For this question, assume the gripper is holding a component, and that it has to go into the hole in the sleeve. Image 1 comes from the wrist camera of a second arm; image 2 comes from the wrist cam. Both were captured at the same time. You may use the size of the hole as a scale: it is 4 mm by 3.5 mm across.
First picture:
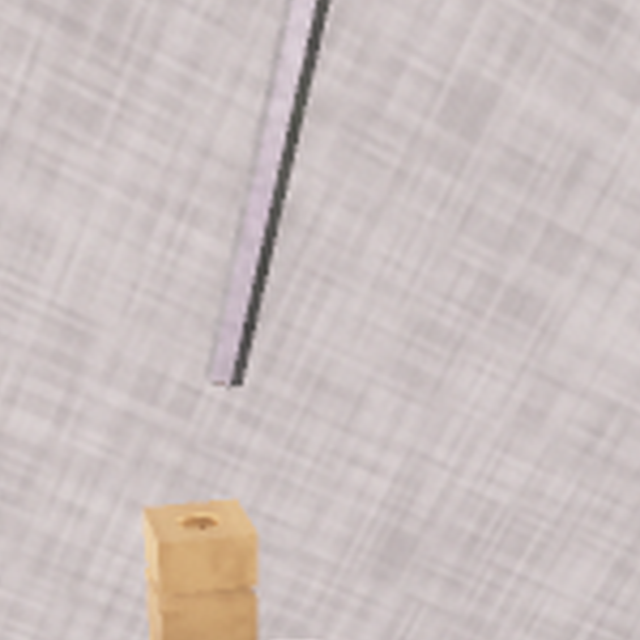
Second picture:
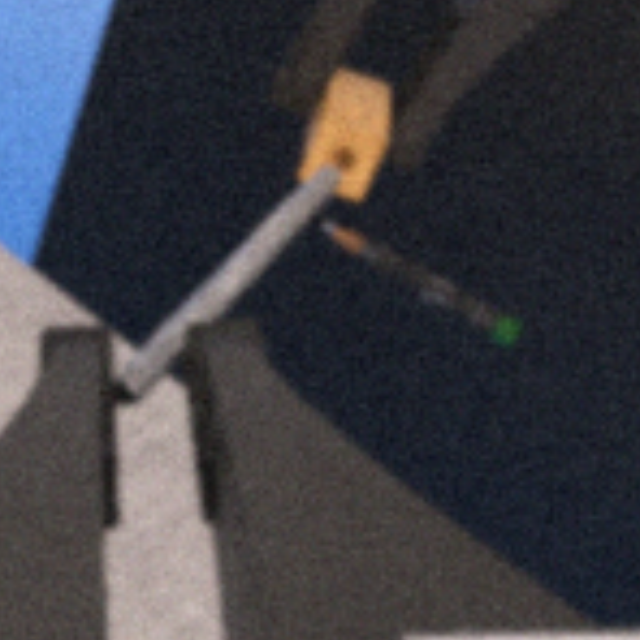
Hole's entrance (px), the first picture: [198, 520]
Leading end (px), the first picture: [222, 383]
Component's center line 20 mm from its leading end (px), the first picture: [275, 142]
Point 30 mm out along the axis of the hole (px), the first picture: [189, 185]
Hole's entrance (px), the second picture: [342, 159]
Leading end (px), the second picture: [330, 175]
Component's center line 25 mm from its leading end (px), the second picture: [268, 241]
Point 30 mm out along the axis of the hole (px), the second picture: [331, 246]
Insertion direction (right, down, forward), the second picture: [0.22, -0.53, 0.82]
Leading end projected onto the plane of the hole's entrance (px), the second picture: [335, 140]
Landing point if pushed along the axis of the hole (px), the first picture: [224, 527]
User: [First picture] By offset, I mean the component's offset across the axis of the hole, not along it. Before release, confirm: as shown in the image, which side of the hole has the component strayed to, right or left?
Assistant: Right
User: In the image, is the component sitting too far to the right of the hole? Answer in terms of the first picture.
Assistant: Yes
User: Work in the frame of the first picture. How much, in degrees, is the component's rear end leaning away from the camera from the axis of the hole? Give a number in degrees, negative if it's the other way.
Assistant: 5
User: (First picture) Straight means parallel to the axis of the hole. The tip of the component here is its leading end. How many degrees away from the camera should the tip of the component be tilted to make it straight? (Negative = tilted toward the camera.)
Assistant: 5°
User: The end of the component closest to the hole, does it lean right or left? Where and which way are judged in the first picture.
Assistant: It leans left.
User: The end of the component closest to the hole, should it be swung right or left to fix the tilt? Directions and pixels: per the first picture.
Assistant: It should be swung right.
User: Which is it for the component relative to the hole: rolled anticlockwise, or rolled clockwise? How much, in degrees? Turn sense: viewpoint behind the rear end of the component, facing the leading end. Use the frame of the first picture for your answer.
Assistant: Can't tell exactly from this view: probably between 7° clockwise and 36° anticlockwise. I'd look again from closer, or from another side.
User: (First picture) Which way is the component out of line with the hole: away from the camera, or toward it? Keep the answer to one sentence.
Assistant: It is out of line toward the camera.
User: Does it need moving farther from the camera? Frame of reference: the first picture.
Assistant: Yes.
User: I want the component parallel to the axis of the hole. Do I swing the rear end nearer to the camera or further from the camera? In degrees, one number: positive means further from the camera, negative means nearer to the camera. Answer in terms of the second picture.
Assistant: 1
